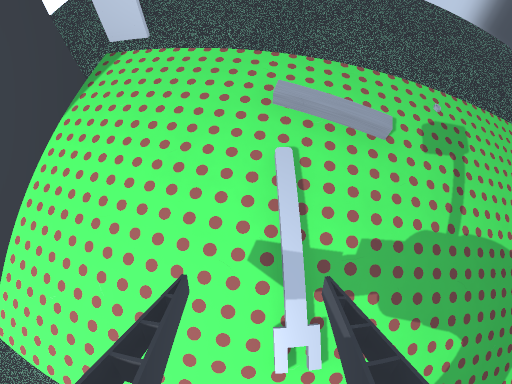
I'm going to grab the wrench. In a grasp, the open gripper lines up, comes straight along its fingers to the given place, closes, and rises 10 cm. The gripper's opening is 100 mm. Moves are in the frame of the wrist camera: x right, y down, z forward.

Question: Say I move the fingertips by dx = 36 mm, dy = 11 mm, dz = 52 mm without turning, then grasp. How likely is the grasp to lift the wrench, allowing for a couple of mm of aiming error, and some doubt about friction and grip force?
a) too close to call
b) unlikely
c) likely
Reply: c
